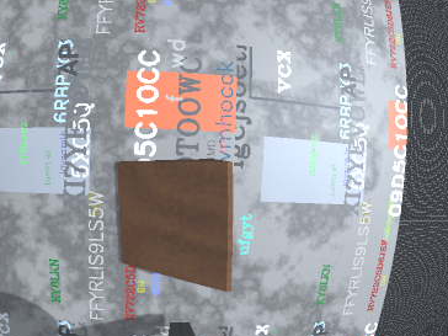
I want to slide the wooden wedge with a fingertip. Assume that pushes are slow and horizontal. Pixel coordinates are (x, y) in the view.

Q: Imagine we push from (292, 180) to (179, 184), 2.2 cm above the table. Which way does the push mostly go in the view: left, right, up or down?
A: left

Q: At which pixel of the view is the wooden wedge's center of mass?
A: (183, 216)

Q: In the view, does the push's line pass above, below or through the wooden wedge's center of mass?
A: Above it

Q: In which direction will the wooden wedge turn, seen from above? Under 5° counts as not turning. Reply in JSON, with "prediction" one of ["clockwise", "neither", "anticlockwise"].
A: {"prediction": "anticlockwise"}
